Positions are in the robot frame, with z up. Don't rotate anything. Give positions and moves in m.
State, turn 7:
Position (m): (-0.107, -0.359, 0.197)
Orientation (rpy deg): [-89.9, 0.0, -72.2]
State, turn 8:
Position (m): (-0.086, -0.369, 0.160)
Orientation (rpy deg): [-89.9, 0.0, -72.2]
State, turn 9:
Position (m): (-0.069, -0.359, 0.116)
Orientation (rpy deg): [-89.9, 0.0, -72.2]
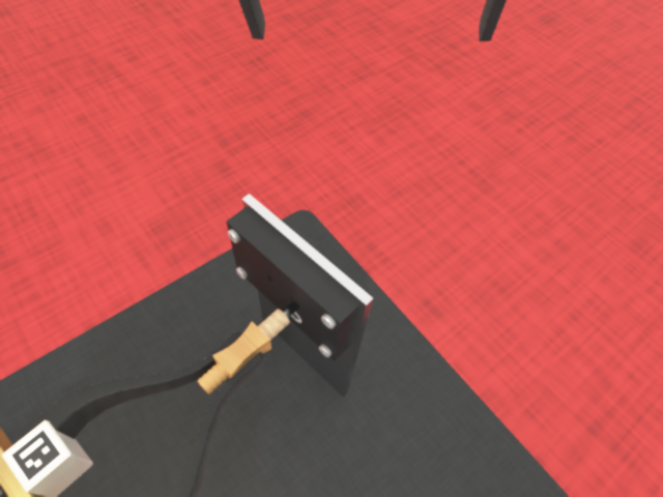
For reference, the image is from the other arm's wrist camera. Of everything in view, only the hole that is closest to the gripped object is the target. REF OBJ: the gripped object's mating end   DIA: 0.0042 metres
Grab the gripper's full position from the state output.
(-0.069, -0.359, 0.116)
